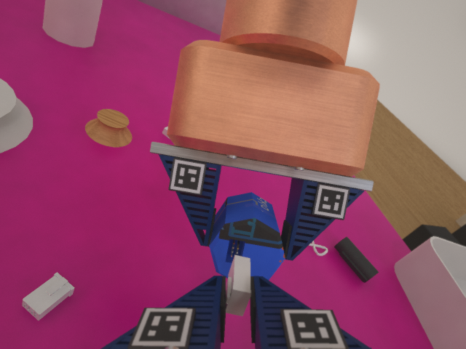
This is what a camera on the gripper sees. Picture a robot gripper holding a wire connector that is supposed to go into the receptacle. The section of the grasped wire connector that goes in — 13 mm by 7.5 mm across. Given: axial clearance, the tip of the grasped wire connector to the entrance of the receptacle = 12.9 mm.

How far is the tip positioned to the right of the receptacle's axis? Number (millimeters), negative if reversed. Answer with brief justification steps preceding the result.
Tip at [239, 266], receptacle at [235, 251]
Gap along the axis ≈ 12.9 mm
Pushed straight in, it lands at [239, 252]
Its miss has a component of 3.8 px to the right
Scale that way ≈ 1.92 px/mm
Offset = 3.8 / 1.92 = 2.0 mm
Answer: +2.0

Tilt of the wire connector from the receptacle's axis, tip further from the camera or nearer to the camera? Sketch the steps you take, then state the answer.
If it were straight, the wire connector would be seen about 33° from end-on
It's seen about 44° from end-on
Its tail end leans 44 - 33 = 11° further from the camera, so its tip points nearer to the camera
Answer: nearer

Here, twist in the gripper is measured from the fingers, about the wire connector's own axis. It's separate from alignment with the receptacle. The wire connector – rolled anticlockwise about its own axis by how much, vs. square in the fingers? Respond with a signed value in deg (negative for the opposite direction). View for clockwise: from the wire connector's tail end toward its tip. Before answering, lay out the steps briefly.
Across its tip, its midline runs from [231, 264] to [246, 267]
Square in the fingers, that would run from [231, 266] to [246, 266]
So it's rolled about 15° clockwise
Answer: -15

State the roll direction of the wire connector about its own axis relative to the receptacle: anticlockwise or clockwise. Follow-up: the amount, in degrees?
clockwise, 4 degrees

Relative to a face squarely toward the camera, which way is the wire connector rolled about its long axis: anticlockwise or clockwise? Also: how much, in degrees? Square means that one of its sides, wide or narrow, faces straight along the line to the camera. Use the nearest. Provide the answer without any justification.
clockwise, 13 degrees

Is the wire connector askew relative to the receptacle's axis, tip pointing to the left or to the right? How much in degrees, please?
right, 1 degree

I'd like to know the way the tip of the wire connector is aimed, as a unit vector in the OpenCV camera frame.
[0.04, -0.45, 0.89]
